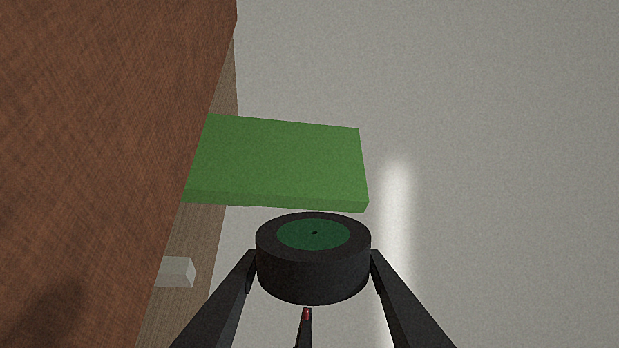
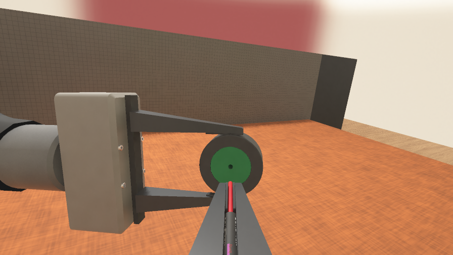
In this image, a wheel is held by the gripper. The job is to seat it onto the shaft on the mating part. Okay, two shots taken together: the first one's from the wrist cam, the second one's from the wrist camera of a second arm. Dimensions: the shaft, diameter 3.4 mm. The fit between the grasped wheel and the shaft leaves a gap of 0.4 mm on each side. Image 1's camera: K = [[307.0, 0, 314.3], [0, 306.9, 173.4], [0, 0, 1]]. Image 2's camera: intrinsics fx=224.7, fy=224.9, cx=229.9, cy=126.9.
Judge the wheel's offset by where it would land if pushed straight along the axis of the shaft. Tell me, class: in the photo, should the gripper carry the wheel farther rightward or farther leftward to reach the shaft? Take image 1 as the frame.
It should carry it farther leftward.

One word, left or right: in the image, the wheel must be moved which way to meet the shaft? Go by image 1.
left

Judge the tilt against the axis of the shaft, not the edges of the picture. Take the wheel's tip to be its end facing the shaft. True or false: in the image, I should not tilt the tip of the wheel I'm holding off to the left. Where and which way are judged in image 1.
False

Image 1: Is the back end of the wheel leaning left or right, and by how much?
Left, 5°

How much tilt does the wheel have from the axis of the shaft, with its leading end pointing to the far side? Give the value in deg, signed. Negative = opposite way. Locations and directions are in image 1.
-7

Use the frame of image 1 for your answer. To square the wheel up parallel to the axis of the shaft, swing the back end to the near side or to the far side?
near side
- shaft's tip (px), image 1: (306, 309)
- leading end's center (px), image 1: (313, 270)
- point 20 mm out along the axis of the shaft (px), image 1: (309, 279)
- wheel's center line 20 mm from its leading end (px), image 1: (313, 234)
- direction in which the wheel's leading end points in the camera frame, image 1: [0.00, 0.97, 0.25]
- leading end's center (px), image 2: (230, 166)
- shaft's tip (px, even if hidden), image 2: (230, 182)
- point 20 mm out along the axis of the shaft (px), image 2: (230, 171)
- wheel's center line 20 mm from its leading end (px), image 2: (233, 159)
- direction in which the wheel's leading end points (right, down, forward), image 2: [-0.12, 0.16, -0.98]
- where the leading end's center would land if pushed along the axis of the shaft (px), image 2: (230, 180)
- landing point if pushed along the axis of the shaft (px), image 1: (309, 309)
